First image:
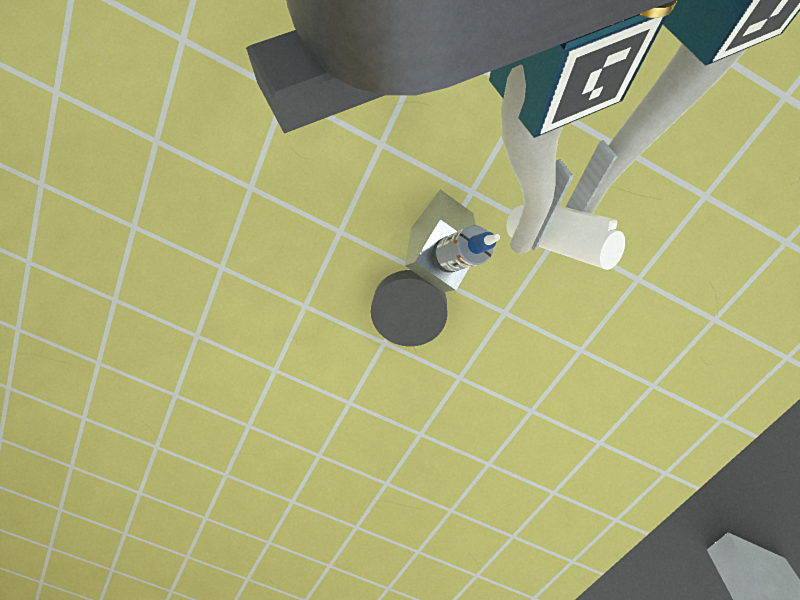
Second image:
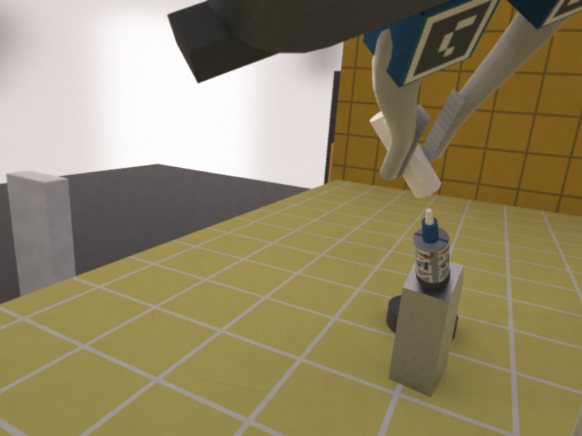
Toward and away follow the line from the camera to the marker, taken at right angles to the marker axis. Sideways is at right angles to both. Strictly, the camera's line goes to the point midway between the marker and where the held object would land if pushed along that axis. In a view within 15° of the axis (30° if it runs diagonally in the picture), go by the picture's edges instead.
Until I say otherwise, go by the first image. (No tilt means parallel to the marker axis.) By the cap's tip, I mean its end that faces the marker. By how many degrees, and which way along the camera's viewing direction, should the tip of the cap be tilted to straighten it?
11.7° away from the camera
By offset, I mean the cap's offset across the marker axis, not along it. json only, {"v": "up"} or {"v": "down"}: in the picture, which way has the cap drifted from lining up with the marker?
{"v": "up"}
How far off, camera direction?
1 mm too far from the camera.
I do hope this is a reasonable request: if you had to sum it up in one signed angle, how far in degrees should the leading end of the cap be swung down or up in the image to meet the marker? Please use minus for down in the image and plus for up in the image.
-28.3°
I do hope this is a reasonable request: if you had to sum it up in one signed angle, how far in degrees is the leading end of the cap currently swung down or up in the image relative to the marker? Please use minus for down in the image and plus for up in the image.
+28.3°
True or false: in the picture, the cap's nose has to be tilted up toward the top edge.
False
